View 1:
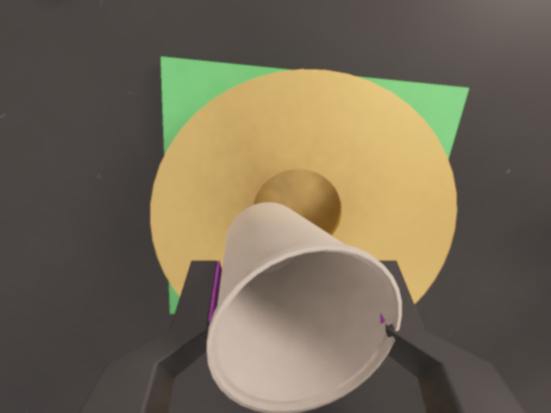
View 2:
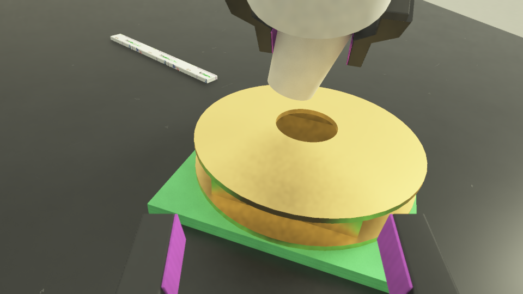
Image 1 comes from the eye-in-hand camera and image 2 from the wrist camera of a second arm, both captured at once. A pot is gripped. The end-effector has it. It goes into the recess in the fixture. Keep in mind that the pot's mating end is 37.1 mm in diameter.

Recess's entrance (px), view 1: (297, 212)
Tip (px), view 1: (265, 239)
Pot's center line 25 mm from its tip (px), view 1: (278, 267)
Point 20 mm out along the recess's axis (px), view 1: (299, 227)
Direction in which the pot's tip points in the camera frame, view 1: [-0.23, -0.32, 0.92]
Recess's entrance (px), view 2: (306, 124)
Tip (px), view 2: (290, 86)
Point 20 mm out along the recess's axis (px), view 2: (310, 102)
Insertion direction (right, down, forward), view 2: [-0.07, 0.81, 0.58]
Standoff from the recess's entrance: 31.5 mm
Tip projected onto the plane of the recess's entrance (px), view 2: (286, 121)
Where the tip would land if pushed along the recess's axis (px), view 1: (267, 215)

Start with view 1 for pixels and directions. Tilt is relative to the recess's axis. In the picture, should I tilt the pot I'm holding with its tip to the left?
No

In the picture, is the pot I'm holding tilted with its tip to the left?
Yes

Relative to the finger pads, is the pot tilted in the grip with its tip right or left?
Left

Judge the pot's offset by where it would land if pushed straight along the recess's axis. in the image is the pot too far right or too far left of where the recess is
too far left

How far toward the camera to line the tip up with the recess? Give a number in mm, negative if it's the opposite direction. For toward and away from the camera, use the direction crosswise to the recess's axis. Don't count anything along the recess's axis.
0.5
